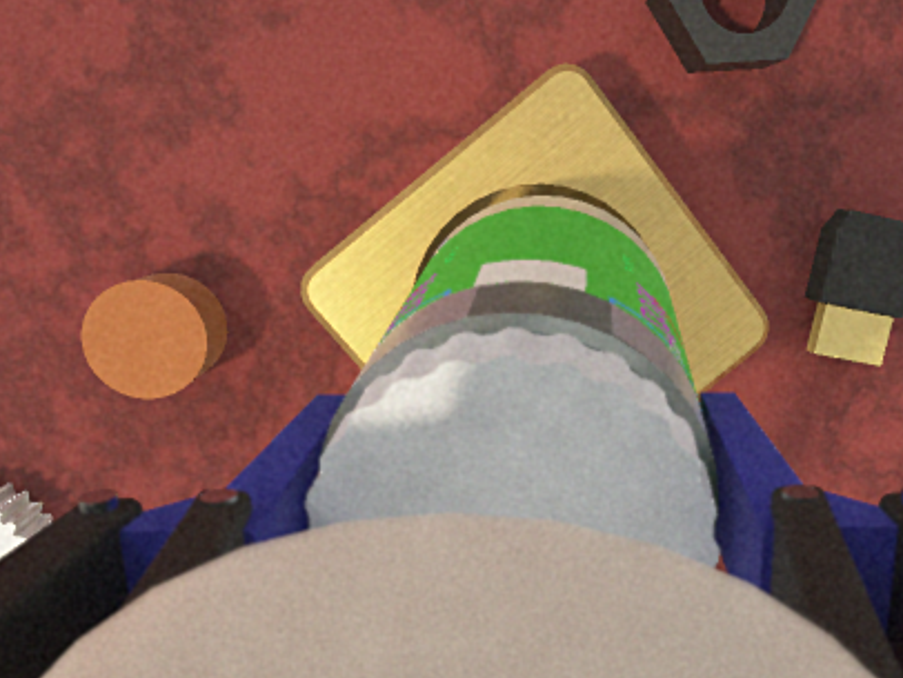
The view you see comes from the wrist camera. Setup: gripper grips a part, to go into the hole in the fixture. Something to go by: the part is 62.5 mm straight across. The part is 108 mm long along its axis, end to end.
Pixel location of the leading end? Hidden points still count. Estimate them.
[544, 322]
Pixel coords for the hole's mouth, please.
[539, 314]
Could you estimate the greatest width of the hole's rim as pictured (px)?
256 px
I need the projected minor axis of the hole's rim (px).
251 px
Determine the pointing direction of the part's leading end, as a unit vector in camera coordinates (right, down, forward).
[0.02, -0.39, 0.92]
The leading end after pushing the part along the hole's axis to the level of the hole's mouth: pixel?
[539, 317]
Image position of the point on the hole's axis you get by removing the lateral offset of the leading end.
[544, 319]
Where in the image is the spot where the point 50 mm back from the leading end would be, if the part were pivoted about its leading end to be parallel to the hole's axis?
[574, 352]
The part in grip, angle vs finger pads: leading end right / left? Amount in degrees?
Right, 2 degrees
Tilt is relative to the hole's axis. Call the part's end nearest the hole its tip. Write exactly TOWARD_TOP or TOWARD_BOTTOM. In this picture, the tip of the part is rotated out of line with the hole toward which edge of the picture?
TOWARD_TOP
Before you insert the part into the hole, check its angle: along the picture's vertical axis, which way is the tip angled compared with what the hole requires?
Up
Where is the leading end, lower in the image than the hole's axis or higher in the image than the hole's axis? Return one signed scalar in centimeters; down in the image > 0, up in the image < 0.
0.1
